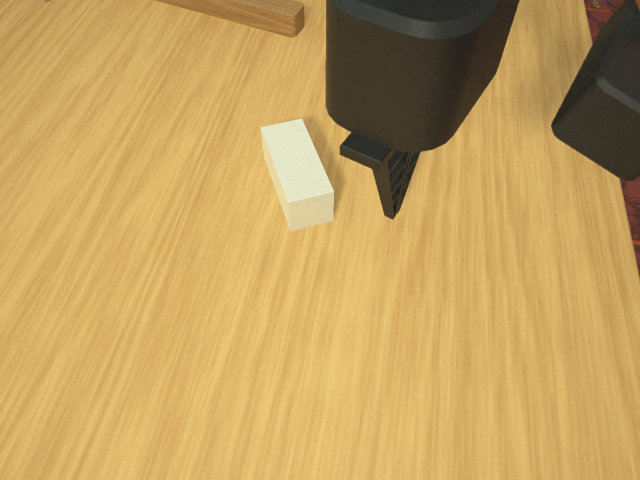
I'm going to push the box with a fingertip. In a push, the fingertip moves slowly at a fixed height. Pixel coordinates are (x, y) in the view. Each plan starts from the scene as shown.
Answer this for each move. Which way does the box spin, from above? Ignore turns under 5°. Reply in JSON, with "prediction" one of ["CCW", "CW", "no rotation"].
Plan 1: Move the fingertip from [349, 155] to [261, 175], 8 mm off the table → {"prediction": "CCW"}
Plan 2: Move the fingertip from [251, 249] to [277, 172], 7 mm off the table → {"prediction": "CW"}
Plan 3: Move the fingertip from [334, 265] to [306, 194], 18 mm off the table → {"prediction": "no rotation"}
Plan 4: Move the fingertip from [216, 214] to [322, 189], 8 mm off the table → {"prediction": "CCW"}
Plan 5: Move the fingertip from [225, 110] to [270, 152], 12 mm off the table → {"prediction": "no rotation"}
